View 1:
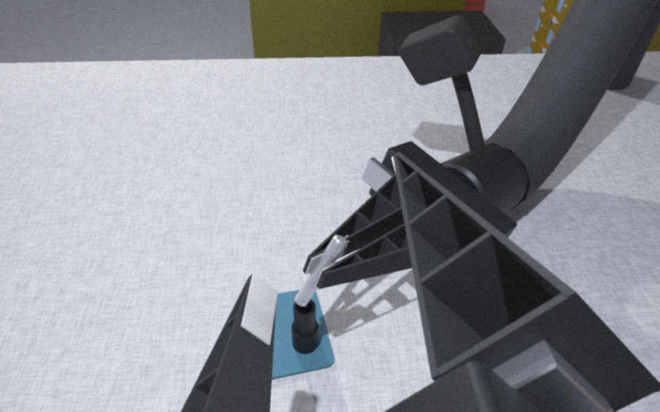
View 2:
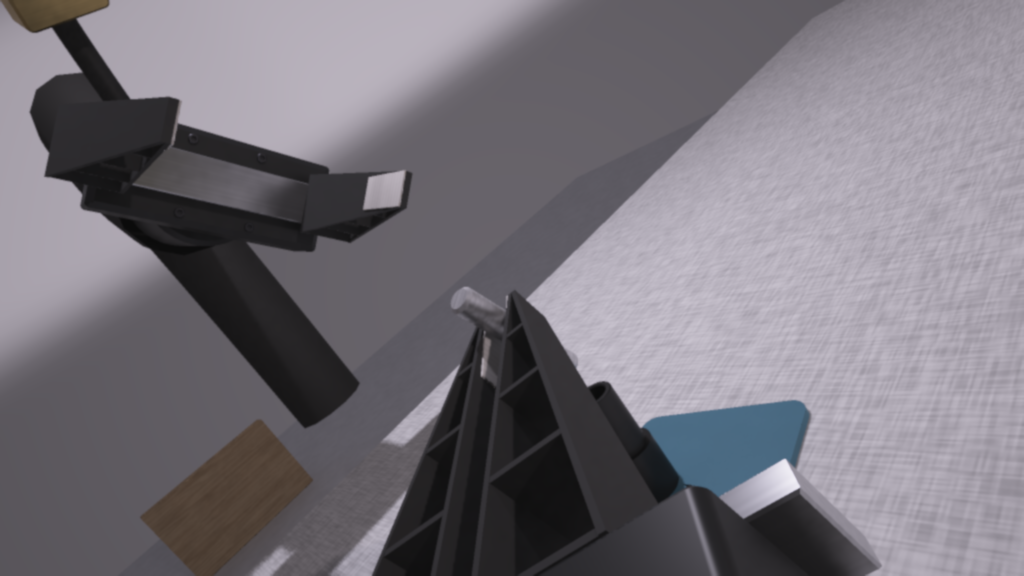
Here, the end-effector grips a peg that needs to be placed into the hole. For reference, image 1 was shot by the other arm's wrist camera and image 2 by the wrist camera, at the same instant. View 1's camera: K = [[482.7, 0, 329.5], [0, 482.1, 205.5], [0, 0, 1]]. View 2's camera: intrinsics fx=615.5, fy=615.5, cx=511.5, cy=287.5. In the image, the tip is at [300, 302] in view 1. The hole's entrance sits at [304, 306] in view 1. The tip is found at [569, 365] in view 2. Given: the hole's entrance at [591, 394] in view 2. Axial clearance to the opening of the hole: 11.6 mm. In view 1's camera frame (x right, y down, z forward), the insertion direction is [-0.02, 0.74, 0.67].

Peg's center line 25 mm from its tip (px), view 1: [317, 275]
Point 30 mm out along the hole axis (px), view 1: [303, 278]
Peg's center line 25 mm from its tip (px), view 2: [524, 338]
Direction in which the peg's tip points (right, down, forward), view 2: [0.66, 0.44, 0.60]
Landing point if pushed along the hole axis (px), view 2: [586, 389]
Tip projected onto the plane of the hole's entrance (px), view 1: [300, 312]

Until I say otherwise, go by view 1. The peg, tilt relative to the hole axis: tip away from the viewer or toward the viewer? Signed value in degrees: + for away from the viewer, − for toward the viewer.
-12.5

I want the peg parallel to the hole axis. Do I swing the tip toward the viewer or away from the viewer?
Away

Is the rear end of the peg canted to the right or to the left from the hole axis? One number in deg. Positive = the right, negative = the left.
28.4

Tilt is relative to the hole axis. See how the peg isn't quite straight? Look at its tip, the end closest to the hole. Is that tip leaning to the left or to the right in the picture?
Left

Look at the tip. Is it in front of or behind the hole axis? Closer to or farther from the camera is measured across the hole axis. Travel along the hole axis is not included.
In front

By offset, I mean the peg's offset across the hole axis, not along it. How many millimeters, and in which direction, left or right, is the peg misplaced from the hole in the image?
2.8 mm, left

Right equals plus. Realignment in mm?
2.8 mm

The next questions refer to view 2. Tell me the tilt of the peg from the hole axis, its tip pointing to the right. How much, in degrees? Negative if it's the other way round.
16.9

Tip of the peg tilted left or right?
Right
